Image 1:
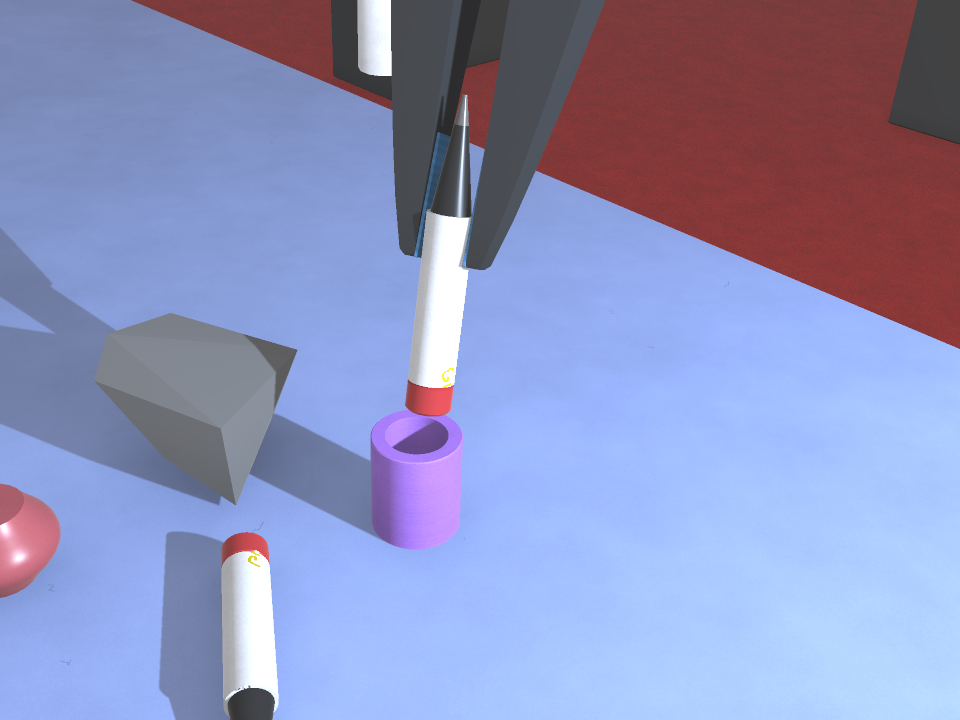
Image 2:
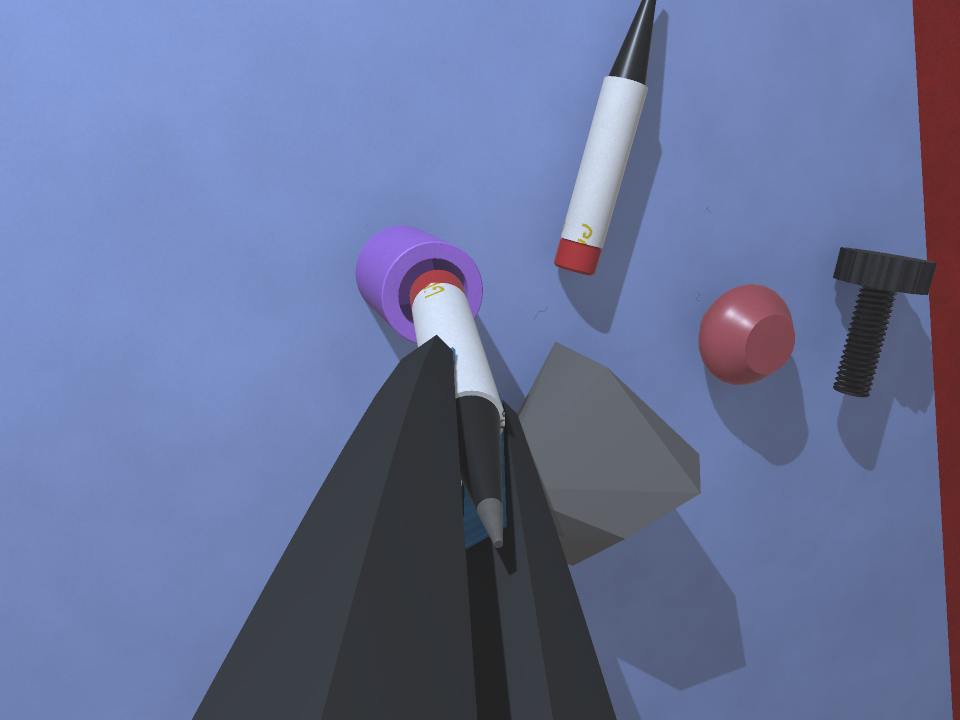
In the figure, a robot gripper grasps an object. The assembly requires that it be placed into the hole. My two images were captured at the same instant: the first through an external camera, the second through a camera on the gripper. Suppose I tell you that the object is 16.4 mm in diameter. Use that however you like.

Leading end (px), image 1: (427, 409)
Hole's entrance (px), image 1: (416, 435)
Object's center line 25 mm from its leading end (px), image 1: (435, 342)
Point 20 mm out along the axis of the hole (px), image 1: (417, 389)
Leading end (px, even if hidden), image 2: (436, 294)
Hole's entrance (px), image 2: (433, 294)
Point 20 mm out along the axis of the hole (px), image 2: (453, 308)
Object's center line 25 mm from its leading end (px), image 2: (446, 331)
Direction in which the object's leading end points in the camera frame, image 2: [-0.15, -0.47, 0.87]
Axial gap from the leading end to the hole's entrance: 12.3 mm
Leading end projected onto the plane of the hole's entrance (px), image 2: (425, 286)
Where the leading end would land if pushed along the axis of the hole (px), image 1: (427, 437)

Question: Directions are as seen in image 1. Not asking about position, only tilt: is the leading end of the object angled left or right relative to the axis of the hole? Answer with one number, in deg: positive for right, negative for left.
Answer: -6

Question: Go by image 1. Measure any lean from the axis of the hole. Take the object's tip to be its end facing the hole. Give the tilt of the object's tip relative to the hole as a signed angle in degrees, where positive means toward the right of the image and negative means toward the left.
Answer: -6°

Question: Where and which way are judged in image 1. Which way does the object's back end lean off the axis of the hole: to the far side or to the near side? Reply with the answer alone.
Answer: Far side

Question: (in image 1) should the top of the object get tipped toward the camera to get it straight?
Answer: yes

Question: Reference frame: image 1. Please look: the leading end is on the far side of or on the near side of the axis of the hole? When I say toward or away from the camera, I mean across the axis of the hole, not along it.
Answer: Near side

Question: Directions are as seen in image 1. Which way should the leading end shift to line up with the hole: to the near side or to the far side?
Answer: Far side
